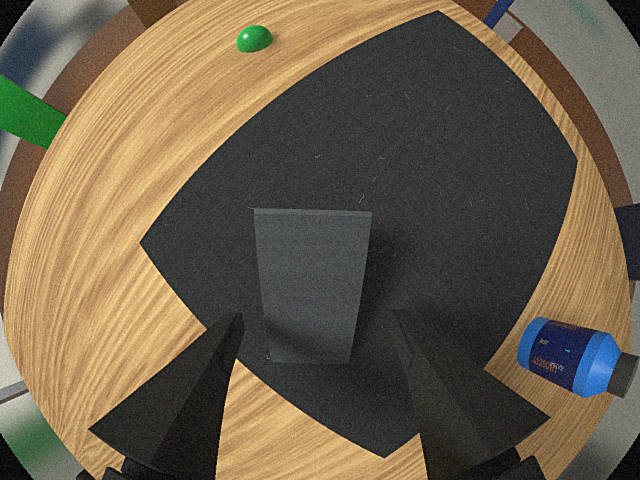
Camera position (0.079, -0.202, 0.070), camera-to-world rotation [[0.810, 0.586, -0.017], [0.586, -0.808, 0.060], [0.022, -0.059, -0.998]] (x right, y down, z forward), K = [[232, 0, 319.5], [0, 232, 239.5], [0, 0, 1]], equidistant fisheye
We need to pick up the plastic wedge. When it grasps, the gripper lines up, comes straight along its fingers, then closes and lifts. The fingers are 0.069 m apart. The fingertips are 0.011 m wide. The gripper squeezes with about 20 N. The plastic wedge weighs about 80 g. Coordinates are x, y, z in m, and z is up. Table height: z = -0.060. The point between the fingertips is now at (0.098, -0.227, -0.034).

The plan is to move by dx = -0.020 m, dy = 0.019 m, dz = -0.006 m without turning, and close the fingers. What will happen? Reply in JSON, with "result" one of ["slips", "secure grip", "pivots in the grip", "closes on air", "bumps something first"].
{"result": "secure grip"}

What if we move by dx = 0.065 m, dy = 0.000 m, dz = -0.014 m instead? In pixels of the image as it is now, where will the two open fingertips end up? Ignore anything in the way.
(348, 376) and (454, 359)

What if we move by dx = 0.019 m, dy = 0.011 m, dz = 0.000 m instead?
(289, 325) and (428, 316)

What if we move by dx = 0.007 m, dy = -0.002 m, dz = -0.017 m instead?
(261, 322) and (386, 318)

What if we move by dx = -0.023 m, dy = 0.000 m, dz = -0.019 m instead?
(222, 286) and (346, 286)
